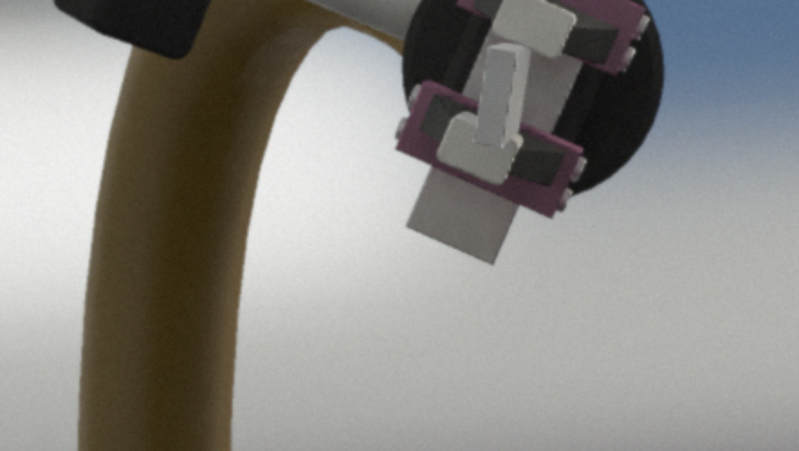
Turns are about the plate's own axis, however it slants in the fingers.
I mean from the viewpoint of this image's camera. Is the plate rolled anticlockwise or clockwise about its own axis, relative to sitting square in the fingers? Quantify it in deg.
Anticlockwise, 15 deg
